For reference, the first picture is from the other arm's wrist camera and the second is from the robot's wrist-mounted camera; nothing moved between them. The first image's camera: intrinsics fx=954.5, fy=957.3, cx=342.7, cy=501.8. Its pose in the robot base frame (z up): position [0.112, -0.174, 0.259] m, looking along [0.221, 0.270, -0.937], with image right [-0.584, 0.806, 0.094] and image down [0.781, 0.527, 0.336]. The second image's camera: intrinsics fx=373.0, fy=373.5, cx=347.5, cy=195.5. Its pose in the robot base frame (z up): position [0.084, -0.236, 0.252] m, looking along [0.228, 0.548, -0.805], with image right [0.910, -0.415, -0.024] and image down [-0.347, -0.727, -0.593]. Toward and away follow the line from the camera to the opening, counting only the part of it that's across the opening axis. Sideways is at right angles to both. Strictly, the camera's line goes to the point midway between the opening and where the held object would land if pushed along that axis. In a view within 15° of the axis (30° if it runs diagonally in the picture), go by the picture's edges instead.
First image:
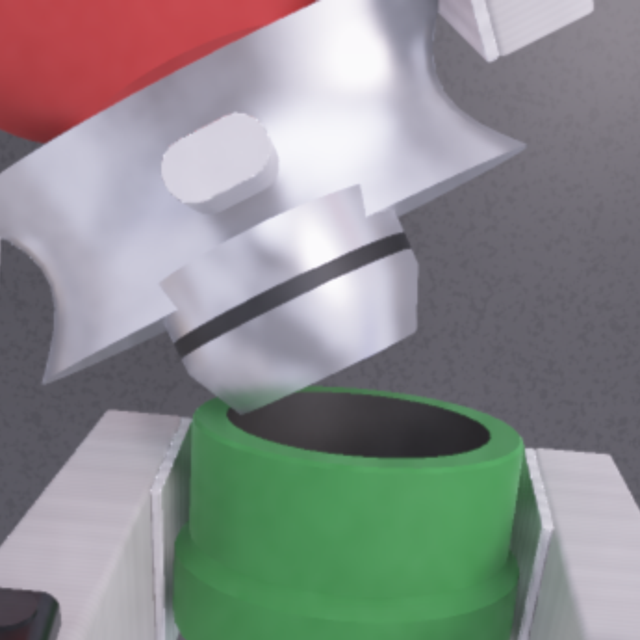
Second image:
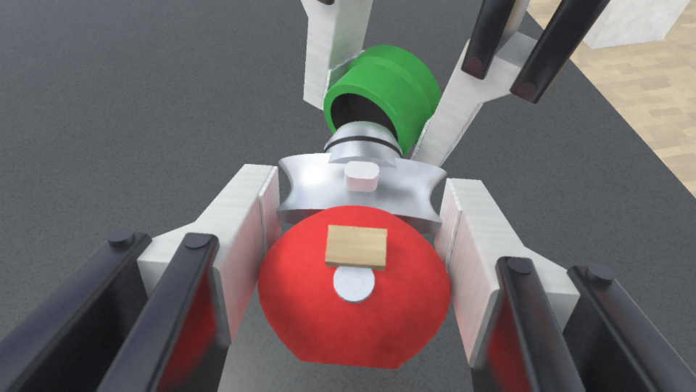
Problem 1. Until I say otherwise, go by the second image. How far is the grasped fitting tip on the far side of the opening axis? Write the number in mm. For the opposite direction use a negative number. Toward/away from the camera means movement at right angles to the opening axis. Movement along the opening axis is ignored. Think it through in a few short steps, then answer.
The second image: tip at (364, 139), opening at (362, 128)
The first image: tip at (327, 372), opening at (358, 421)
Let g be the gap along the axis, d the offset away from the second image's camera, and s the offset to the right in the second image
s ≈ 2.8 mm
In the second image it looks 2.4 mm out along the axis: 0.8 g + 0.6 d - 0.01 s = 2.4
In the first image it looks 4.7 mm out along the axis: 0.97 g + 0.22 d + 0.08 s = 4.7
Solving: g = 5.3 mm, d = -3.0 mm
=> -3.0
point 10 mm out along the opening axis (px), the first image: (367, 326)
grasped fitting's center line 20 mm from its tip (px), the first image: (241, 189)
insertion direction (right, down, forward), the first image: [-0.08, 0.95, 0.32]
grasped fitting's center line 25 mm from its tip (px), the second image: (359, 207)
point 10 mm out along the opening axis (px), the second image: (346, 146)
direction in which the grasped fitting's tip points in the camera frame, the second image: [0.08, -0.90, 0.42]
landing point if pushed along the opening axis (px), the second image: (372, 129)
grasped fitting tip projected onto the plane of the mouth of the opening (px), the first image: (324, 421)
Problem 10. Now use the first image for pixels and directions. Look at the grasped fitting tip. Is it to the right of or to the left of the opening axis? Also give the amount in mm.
3.6 mm left
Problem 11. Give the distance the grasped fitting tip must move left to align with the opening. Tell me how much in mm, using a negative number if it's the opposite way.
-3.6
